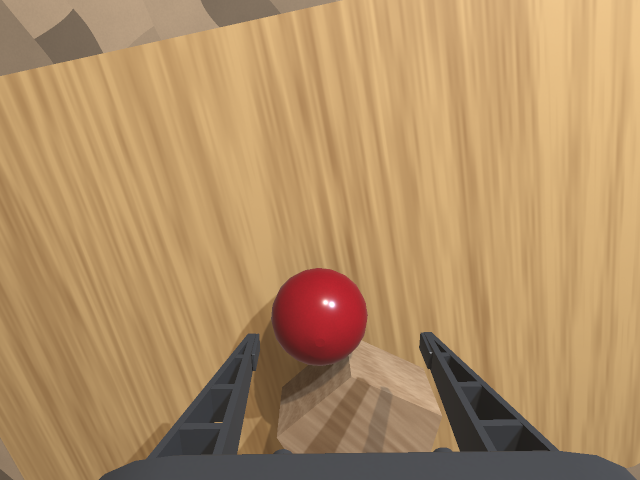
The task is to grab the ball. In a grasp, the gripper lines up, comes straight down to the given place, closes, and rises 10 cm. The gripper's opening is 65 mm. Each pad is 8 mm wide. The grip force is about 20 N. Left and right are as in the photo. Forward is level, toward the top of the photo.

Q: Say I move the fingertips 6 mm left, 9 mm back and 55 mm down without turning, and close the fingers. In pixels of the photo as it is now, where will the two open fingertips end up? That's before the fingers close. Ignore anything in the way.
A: (262, 298) and (383, 297)

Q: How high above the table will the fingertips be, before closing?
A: 6 mm

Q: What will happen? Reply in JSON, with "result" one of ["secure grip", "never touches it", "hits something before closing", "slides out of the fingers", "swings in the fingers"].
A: {"result": "secure grip"}

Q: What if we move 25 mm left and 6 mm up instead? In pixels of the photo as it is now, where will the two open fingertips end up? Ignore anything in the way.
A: (194, 350) and (360, 348)
